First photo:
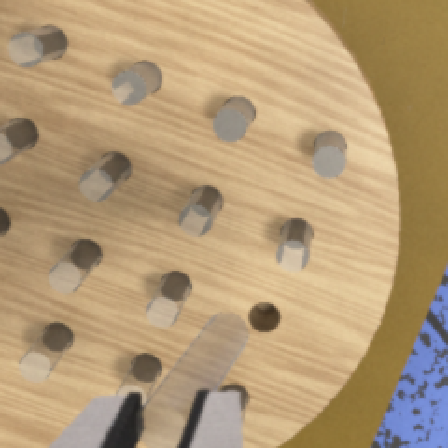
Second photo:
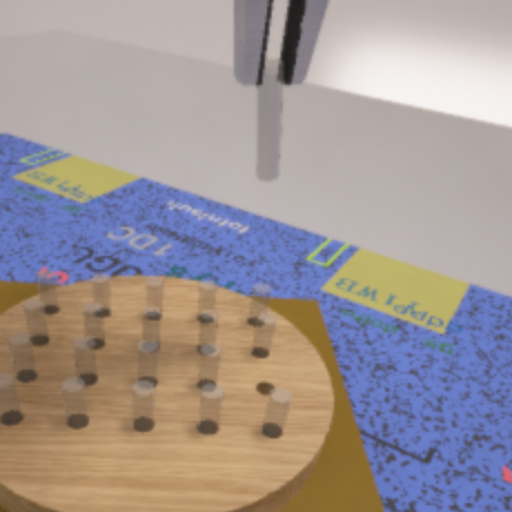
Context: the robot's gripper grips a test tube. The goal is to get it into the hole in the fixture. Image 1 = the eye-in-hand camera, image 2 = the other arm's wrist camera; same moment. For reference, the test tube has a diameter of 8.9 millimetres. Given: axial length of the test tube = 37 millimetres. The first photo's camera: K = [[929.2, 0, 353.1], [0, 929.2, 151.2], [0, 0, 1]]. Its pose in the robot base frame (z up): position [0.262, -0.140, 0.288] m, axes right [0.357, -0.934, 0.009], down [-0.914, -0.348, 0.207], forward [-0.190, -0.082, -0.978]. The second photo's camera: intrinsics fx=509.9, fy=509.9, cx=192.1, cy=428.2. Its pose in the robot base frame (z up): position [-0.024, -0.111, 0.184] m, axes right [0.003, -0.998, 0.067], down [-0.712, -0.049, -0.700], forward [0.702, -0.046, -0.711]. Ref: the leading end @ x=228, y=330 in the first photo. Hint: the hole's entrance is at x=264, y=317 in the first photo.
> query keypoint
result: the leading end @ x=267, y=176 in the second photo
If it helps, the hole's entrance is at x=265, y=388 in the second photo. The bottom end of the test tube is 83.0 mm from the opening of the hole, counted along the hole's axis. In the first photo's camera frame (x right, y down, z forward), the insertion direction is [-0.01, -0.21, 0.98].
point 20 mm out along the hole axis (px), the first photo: x=258, y=345
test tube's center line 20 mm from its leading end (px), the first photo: x=195, y=377
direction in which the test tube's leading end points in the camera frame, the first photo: [0.17, -0.24, 0.96]
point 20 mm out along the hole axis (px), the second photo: x=273, y=354
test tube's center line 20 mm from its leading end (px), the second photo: x=269, y=119
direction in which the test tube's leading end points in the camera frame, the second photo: [0.09, 0.63, 0.77]
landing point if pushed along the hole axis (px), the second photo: x=239, y=349
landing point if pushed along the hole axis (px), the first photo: x=264, y=216
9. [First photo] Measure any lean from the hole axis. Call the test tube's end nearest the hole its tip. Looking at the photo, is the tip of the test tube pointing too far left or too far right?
It's pointing too far right.
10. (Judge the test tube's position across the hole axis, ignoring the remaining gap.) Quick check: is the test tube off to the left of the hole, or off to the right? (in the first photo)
It's off to the left.
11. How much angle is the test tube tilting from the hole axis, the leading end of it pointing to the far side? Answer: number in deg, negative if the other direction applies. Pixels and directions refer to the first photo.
-5
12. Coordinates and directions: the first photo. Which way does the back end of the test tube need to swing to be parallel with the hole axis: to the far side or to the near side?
near side
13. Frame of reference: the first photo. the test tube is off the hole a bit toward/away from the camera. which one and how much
toward, 29.9 mm
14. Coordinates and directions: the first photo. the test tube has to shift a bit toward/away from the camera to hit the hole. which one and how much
away, 29.9 mm
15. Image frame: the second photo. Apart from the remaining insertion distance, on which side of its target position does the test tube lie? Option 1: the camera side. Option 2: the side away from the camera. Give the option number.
2
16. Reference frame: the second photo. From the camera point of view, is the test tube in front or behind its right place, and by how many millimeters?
Behind, 26.3 mm
